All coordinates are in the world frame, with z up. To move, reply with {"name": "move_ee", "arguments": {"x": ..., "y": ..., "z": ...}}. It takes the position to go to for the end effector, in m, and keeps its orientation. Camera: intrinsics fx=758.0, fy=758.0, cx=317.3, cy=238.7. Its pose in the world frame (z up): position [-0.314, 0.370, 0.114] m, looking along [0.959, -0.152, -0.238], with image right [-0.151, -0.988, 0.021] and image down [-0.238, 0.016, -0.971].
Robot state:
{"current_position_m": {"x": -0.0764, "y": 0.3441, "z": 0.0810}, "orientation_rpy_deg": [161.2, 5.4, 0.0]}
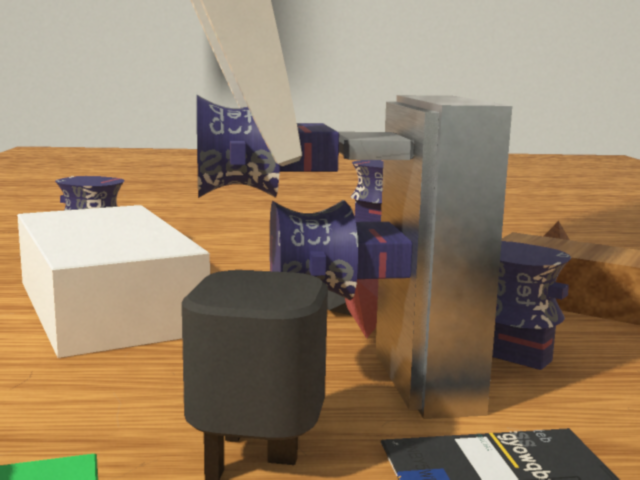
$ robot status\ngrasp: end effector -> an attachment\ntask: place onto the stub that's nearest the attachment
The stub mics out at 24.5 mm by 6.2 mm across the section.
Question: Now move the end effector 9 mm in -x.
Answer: {"name": "move_ee", "arguments": {"x": -0.0854, "y": 0.3441, "z": 0.0810}}
